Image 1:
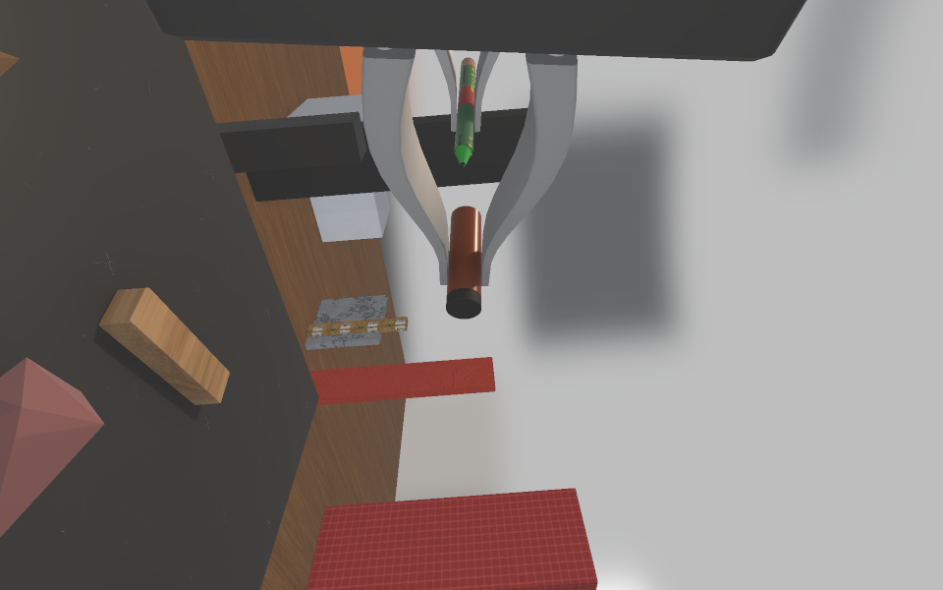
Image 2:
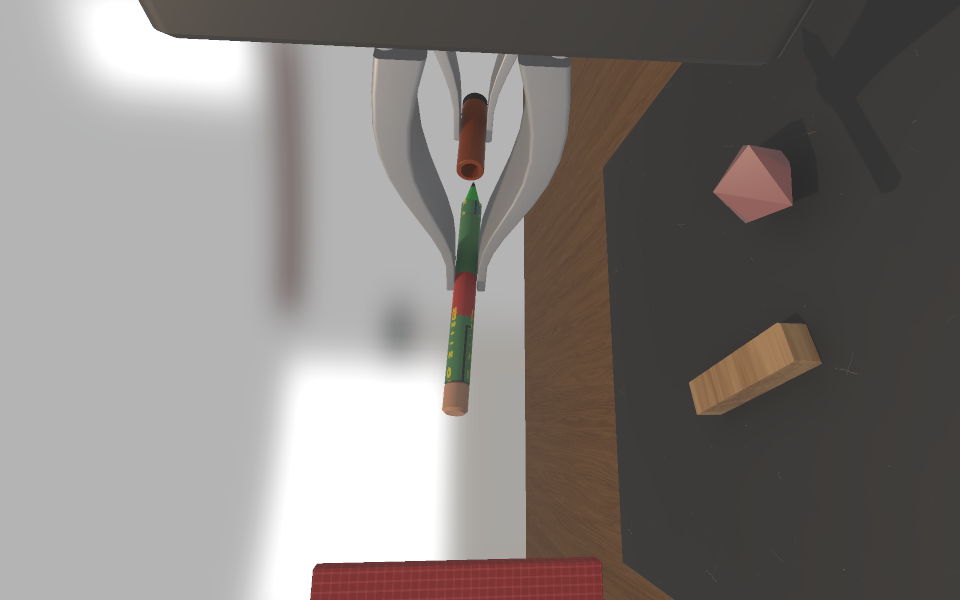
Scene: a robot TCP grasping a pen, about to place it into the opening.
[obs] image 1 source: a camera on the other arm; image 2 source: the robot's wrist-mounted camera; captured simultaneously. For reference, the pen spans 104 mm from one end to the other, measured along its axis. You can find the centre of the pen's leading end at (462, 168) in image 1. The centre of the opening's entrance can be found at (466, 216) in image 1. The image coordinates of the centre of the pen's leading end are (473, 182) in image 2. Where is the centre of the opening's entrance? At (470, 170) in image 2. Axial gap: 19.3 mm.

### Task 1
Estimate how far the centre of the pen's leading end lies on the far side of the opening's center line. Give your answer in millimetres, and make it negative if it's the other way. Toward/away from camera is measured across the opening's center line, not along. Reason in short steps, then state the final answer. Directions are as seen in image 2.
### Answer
Image 2: leading end at (473, 182), opening at (470, 170)
Image 1: leading end at (462, 168), opening at (466, 216)
Let g be the gap along the axis, d the offset away from image 2's camera, and s the offset to the right in image 2
s ≈ 2.0 mm
In image 2 it looks 5.0 mm out along the axis: 0.69 g + 0.73 d = 5.0
In image 1 it looks 21.4 mm out along the axis: 0.68 g - 0.73 d - 0.02 s = 21.4
Solving: g = 19.3 mm, d = -11.4 mm
Answer: -11.4

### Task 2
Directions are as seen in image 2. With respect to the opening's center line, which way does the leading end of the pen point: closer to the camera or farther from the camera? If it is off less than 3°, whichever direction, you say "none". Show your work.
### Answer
Leading end at (473, 182)
50 mm back along its center line: (465, 278)
If it were straight, that would be at (467, 275)
The difference has a component of 2.4 px farther from the camera
At about 1.43 px/mm, that's 2.4 / 1.43 = 1.7 mm
Its rear end leans asin(1.7 / 50) = 2° that way, so its leading end points closer to the camera
Answer: none

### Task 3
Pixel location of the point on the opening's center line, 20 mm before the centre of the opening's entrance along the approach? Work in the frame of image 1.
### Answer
(467, 187)

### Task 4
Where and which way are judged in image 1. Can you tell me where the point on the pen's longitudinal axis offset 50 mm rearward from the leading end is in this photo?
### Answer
(465, 111)

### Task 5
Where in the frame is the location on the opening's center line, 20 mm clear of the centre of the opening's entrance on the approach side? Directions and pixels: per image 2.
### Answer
(467, 201)

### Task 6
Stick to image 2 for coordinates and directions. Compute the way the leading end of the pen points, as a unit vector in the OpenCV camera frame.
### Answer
[0.05, -0.87, 0.49]

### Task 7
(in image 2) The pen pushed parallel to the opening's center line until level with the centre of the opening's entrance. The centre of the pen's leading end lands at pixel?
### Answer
(475, 152)

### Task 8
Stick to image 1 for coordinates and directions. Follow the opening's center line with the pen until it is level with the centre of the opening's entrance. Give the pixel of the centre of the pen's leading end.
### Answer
(461, 197)
